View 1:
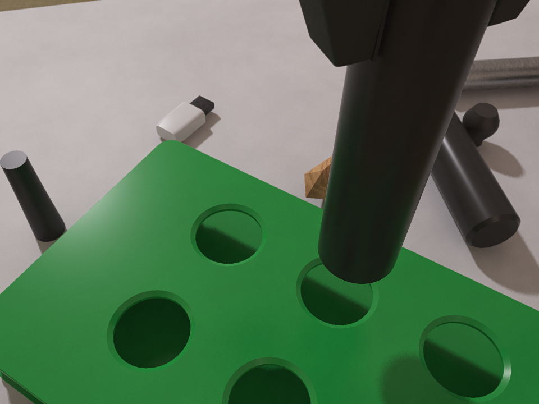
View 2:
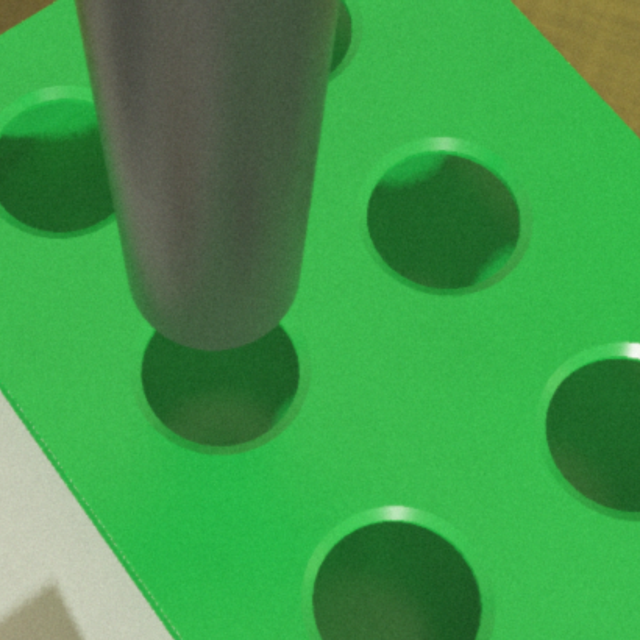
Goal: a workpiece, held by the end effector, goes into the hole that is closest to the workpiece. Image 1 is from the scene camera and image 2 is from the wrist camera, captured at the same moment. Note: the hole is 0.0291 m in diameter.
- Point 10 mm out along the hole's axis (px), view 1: [340, 276]
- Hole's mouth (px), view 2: [220, 367]
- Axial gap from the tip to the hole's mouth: 32.4 mm
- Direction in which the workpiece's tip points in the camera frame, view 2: [0.02, 0.30, 0.95]
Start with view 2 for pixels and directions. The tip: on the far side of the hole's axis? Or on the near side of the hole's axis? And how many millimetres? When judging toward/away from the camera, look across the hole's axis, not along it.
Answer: Far side, 4.2 mm
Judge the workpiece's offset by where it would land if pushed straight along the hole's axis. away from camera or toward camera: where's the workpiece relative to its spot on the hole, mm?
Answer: away from camera, 4.2 mm
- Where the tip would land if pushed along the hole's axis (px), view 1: [344, 297]
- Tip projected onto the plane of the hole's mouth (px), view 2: [215, 345]
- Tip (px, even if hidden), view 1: [356, 252]
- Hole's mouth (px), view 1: [337, 289]
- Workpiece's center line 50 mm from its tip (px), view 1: [383, 151]
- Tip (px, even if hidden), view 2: [213, 273]
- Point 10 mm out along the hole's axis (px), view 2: [219, 348]
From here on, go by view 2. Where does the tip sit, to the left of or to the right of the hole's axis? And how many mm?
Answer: Left, 0.8 mm
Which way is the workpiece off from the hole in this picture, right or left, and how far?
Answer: Left, 0.8 mm
